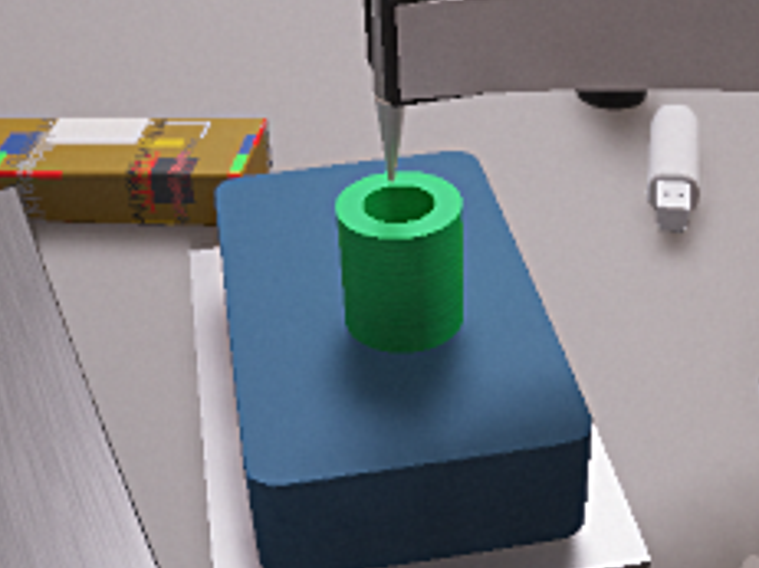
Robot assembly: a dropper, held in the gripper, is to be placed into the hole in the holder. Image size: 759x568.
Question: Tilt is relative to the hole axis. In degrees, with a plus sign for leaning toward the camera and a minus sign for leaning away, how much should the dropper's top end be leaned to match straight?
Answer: -9°
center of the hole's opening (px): [398, 203]
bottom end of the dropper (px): [391, 179]
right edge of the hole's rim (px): [435, 201]
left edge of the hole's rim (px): [362, 205]
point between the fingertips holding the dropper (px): [376, 32]
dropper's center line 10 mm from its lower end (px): [391, 135]
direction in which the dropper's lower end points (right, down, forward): [0.03, 0.69, 0.72]
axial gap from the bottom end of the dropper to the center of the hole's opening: 0.0051 m
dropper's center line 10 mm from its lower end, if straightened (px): [388, 129]
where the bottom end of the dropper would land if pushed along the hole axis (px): [393, 204]
